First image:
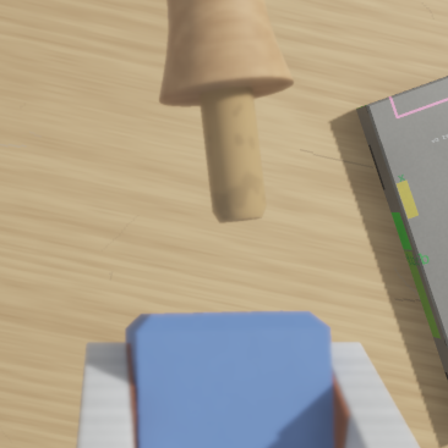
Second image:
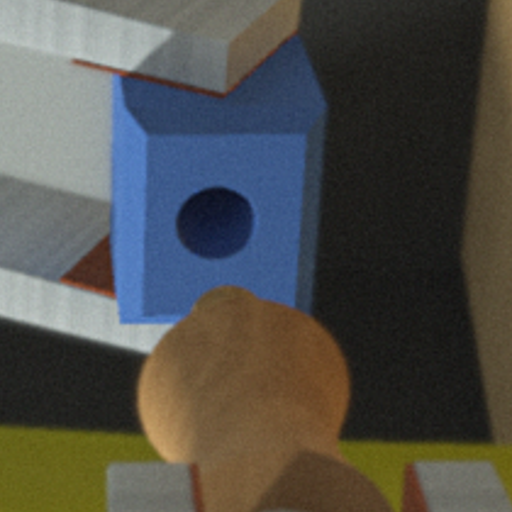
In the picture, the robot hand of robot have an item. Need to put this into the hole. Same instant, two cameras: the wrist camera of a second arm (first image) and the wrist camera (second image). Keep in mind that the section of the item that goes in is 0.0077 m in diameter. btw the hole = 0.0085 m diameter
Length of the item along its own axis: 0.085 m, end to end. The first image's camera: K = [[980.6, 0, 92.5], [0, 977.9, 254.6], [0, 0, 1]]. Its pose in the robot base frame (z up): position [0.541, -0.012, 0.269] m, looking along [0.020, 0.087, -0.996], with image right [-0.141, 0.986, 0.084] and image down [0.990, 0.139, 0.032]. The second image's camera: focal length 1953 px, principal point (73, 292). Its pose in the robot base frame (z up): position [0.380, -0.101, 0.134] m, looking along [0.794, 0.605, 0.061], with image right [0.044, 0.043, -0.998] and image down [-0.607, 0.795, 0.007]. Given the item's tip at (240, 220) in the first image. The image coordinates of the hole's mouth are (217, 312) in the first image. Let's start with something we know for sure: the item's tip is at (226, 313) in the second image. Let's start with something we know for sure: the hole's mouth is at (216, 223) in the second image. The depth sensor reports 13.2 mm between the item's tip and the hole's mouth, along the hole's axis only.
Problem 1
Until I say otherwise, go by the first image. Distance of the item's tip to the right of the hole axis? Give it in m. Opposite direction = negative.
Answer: 0.0037
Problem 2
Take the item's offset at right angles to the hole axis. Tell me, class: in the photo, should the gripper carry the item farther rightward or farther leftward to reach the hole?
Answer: It should carry it farther leftward.
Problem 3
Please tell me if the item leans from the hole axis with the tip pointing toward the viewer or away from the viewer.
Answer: Away
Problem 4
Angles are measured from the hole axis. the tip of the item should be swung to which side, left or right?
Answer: left
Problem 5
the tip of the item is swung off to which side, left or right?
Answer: right
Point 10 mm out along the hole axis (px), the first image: (215, 243)
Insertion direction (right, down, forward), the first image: [0.02, 1.00, -0.05]
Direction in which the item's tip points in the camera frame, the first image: [0.11, 0.99, -0.03]
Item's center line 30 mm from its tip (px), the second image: (256, 452)
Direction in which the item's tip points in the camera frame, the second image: [-0.02, -0.39, 0.92]
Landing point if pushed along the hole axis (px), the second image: (212, 254)
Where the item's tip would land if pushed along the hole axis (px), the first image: (243, 312)
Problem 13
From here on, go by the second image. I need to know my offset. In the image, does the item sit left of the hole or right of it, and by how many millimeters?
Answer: Left of it, 1.1 mm
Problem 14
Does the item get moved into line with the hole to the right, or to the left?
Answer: right
